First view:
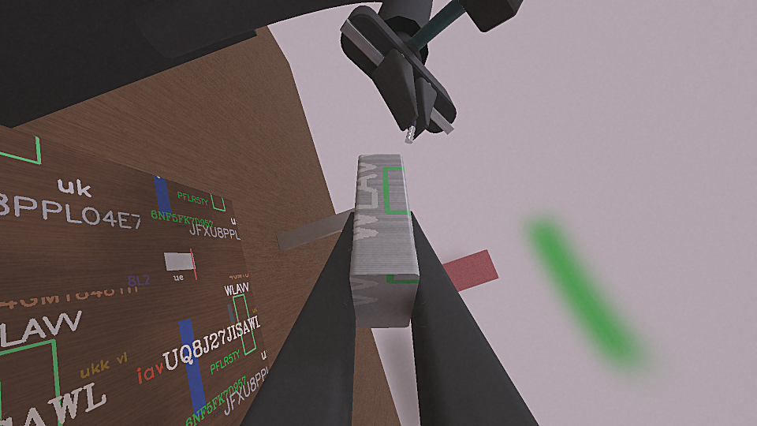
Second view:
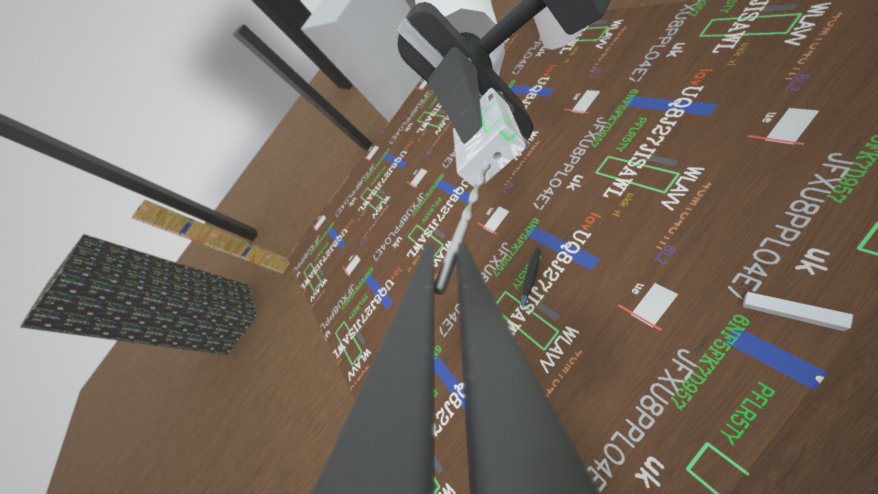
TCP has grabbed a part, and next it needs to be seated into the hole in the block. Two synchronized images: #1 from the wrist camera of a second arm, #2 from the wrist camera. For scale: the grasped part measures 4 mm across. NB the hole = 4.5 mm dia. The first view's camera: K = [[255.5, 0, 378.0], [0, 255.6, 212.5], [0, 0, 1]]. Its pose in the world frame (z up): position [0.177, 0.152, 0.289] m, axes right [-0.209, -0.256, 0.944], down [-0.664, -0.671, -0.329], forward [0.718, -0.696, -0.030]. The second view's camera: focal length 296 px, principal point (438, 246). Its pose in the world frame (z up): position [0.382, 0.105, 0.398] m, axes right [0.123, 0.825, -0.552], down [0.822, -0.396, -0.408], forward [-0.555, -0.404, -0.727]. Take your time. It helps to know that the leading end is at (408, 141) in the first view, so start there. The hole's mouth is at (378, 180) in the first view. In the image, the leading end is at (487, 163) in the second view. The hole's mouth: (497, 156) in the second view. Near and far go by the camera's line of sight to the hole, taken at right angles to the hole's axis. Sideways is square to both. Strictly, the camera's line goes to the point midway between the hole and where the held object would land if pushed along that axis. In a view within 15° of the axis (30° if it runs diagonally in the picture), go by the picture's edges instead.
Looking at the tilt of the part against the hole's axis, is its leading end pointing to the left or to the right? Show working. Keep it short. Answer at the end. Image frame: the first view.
Leading end at (408, 141)
50 mm back along its center line: (413, 125)
If it were straight, that would be at (401, 99)
The difference has a component of 10.3 px to the right
At about 1.58 px/mm, that's 10.3 / 1.58 = 6.5 mm
Its tail end leans asin(6.5 / 50) = 7° that way, so its leading end points to the left
Answer: left
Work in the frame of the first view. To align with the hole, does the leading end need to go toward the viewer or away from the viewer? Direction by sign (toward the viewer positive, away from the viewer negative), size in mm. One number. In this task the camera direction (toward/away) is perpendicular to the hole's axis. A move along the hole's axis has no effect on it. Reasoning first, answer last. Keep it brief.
The first view: leading end at (408, 141), hole at (378, 180)
The second view: leading end at (487, 163), hole at (497, 156)
Let g be the gap along the axis, d the offset away from the first view's camera, and s the offset to the right in the first view
s ≈ 15.2 mm
In the first view it looks 18.5 mm out along the axis: 0.63 g - 0.78 d + 0.09 s = 18.5
In the second view it looks -4.7 mm across the axis (right is positive): -0.94 d - 0.34 s = -4.7
Solving: g = 26.6 mm, d = -0.5 mm
Answer: -0.5
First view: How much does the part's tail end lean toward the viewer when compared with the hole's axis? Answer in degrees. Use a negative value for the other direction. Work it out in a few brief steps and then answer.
Leading end at (408, 141)
50 mm back along its center line: (413, 125)
If it were straight, that would be at (401, 99)
The difference has a component of 24.9 px away from the viewer
At about 1.52 px/mm, that's 24.9 / 1.52 = 16.4 mm
Its tail end leans asin(16.4 / 50) = 19° that way, so its leading end points toward the viewer
Answer: -19
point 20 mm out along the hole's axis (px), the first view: (378, 154)
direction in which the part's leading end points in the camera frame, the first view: [-0.16, 0.46, -0.87]
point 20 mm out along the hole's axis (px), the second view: (503, 177)
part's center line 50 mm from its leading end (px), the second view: (452, 254)
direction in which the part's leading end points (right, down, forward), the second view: [0.32, -0.76, 0.56]
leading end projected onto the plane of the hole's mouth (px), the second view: (480, 134)
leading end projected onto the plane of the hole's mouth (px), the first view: (414, 175)
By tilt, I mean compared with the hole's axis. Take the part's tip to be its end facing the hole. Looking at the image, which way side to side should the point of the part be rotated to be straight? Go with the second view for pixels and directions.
Left
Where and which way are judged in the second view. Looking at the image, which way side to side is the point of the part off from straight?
Right
